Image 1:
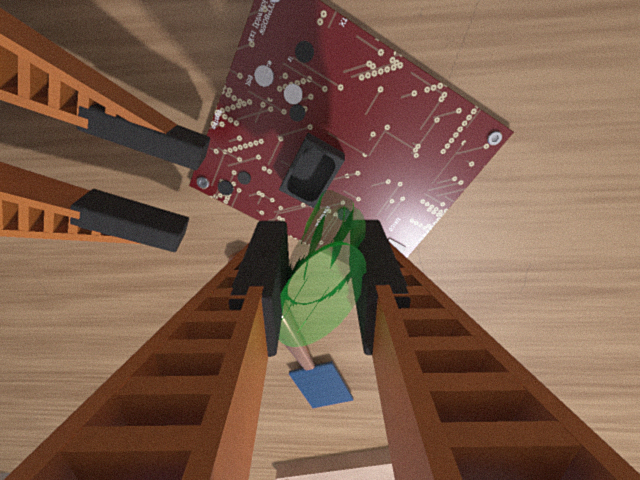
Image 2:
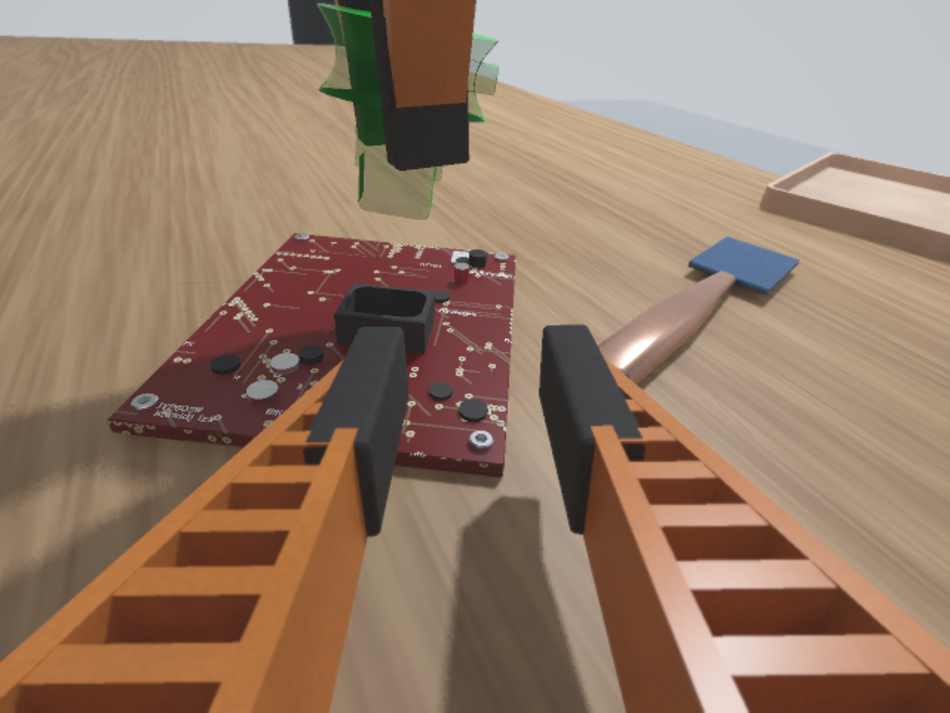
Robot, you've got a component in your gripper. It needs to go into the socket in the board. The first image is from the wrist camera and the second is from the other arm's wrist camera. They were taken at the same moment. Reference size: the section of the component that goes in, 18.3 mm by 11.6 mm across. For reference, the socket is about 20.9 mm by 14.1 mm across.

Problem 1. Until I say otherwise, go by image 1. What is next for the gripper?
Swing the component's tail end 5.7° towards the camera, pivoting on its tip. Roll it 3.8° clockwise, as seen from its tail end. Shift the component 9 mm left and 4 mm towards the camera. Then push it straight in.
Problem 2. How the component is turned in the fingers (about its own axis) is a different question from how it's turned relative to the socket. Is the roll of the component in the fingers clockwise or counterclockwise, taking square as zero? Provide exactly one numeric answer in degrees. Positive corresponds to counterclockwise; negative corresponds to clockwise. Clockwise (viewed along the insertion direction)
-25.0
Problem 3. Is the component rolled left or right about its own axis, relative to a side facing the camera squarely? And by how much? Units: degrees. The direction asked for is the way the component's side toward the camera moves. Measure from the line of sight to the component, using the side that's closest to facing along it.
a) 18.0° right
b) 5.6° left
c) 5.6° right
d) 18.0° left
a
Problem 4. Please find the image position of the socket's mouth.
[310, 175]
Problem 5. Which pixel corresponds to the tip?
[329, 214]
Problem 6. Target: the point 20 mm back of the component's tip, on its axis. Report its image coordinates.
[323, 249]
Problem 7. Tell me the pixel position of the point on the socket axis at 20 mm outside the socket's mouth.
[305, 195]
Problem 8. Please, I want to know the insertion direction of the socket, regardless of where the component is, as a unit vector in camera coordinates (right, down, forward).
[0.06, -0.51, 0.86]
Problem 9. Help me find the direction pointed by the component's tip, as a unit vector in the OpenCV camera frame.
[0.11, -0.59, 0.80]
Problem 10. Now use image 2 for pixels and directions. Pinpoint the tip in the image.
[395, 208]
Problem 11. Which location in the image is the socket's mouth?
[386, 301]
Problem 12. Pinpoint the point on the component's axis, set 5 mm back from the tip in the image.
[397, 189]
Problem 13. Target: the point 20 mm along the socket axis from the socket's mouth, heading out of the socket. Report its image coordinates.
[383, 231]
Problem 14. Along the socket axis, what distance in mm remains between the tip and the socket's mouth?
23 mm
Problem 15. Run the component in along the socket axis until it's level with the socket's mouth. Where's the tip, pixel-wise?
[397, 284]
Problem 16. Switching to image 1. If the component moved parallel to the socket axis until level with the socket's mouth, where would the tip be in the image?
[331, 189]
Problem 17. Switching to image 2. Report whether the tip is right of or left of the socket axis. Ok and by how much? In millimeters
3 mm right
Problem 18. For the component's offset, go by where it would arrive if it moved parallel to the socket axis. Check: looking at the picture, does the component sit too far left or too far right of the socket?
Too far right
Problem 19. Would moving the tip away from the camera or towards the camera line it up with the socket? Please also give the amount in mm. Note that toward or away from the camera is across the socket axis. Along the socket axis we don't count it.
9 mm towards
